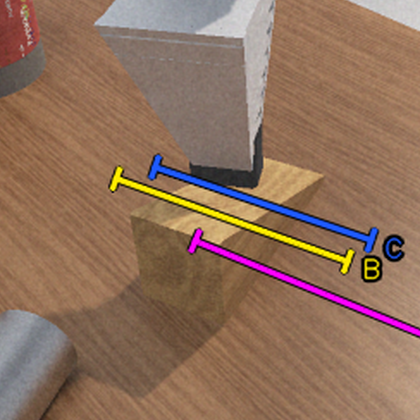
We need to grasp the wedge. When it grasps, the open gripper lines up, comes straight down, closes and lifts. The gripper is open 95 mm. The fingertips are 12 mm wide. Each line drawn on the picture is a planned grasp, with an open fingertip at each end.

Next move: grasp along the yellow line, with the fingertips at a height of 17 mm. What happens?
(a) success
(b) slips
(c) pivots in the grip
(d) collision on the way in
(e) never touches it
a
